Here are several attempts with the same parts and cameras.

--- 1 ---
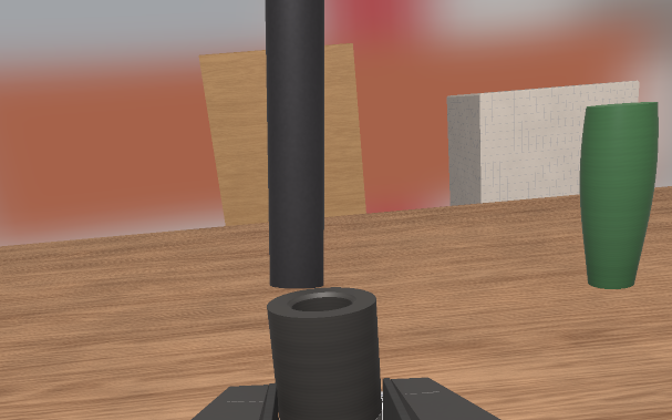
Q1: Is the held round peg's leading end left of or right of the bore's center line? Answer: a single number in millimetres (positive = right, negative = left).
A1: -4.5
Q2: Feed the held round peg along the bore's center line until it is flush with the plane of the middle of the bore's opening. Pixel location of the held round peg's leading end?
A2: (297, 289)
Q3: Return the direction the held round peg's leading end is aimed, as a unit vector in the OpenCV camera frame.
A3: [-0.02, 0.98, 0.21]
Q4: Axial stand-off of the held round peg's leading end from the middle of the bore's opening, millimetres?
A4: 0.9 mm

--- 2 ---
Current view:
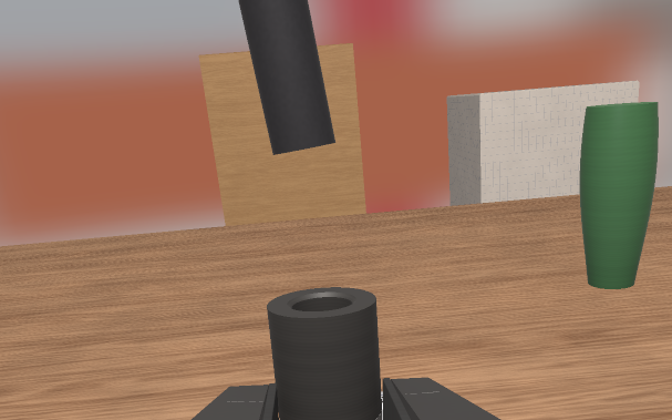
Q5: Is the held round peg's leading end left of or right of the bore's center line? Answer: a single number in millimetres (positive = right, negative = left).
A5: -0.8
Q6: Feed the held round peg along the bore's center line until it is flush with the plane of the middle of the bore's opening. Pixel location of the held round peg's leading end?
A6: (317, 303)
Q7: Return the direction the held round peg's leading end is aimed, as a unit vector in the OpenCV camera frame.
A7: [0.19, 0.94, 0.28]
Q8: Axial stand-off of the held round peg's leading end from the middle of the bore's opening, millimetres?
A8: 27.3 mm

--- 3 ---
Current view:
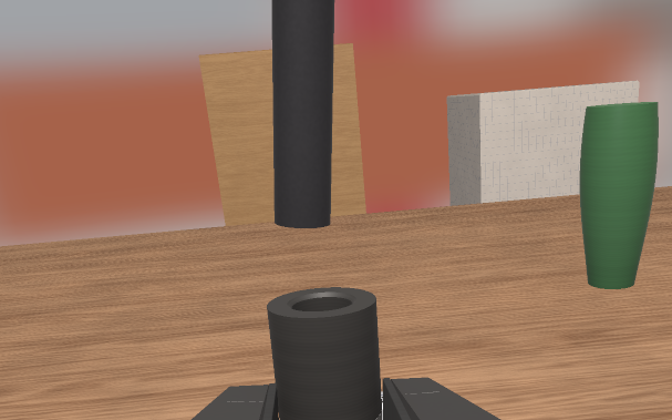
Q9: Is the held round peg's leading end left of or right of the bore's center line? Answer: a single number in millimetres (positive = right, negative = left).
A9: -2.3
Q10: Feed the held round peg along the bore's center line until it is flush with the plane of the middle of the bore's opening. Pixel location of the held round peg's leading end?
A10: (308, 289)
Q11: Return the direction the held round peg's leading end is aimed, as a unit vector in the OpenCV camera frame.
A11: [-0.04, 0.94, 0.35]
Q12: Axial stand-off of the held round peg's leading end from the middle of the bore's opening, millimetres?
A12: 13.2 mm

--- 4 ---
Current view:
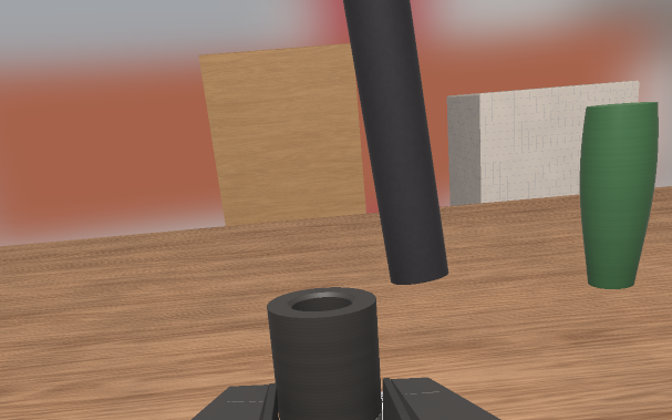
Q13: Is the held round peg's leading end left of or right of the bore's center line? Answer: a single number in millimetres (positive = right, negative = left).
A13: 18.3
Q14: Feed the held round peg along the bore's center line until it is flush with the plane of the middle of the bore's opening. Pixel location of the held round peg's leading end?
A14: (420, 294)
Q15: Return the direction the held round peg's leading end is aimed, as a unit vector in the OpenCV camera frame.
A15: [0.17, 0.94, 0.28]
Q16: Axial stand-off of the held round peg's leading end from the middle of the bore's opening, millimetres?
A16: 3.4 mm

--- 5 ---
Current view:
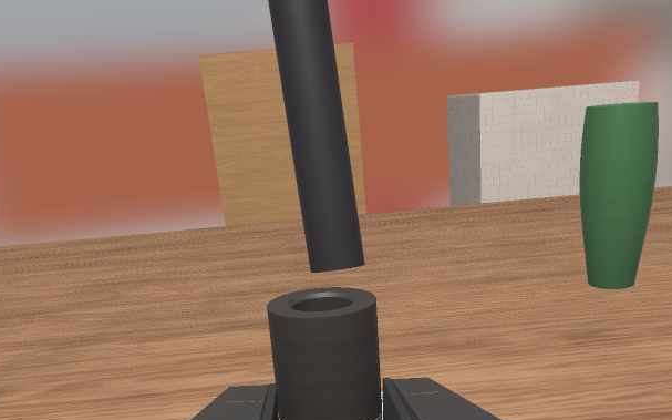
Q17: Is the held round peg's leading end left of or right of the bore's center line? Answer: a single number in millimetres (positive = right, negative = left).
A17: 3.6
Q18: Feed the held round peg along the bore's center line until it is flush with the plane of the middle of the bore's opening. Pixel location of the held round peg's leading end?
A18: (339, 288)
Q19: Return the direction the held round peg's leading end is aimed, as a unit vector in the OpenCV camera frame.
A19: [0.14, 0.98, 0.17]
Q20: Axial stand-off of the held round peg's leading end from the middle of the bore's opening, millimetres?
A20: 4.1 mm

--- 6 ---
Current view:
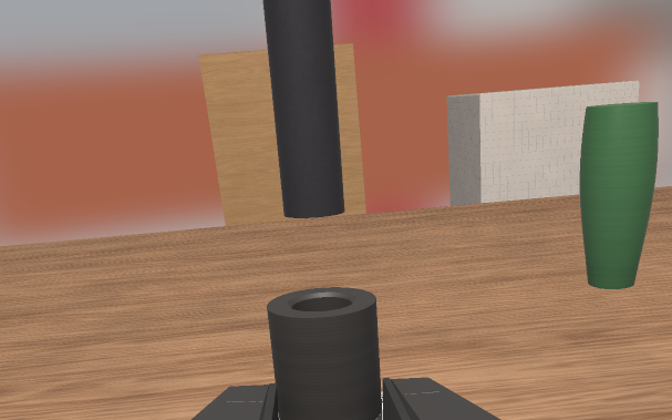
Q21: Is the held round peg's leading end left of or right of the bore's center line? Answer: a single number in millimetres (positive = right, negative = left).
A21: 0.0
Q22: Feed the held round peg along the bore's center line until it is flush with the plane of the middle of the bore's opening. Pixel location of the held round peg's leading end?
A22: (321, 301)
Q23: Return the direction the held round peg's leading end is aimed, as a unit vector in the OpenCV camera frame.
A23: [0.06, 0.95, 0.32]
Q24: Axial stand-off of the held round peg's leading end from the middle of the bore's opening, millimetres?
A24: 16.2 mm

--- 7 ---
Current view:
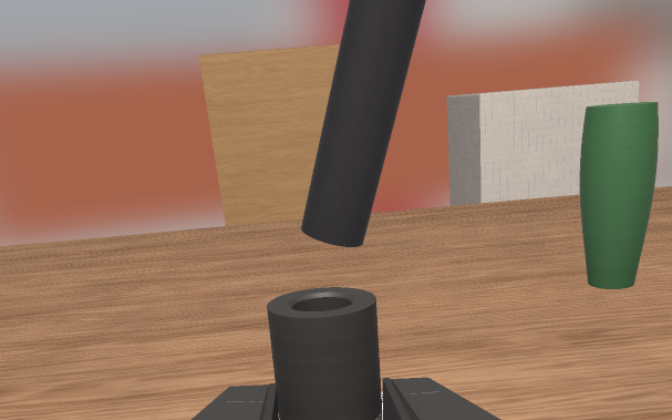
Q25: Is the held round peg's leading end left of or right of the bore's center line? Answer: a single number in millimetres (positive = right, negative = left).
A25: 2.8
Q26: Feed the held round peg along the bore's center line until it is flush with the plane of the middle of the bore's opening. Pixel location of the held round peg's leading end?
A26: (338, 310)
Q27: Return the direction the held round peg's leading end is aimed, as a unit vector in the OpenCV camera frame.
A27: [-0.25, 0.88, 0.40]
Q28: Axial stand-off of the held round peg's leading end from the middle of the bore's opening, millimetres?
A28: 13.3 mm

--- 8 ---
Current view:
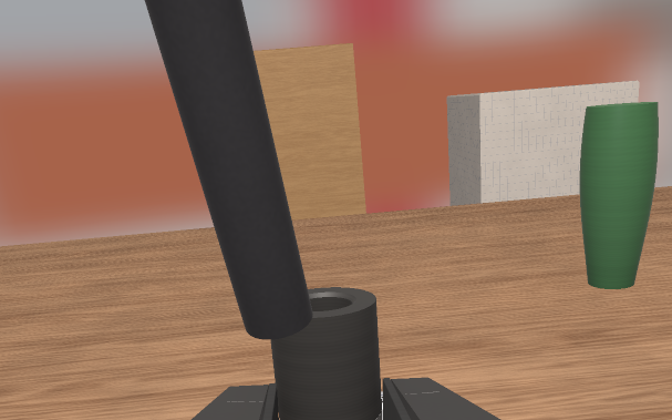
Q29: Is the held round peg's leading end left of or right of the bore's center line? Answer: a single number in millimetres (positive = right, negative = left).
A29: -7.5
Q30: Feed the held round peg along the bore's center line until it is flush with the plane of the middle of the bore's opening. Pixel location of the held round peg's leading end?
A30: (280, 335)
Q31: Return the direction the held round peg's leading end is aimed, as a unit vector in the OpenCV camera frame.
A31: [0.14, 0.81, 0.56]
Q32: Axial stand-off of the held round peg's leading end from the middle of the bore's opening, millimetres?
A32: 2.6 mm
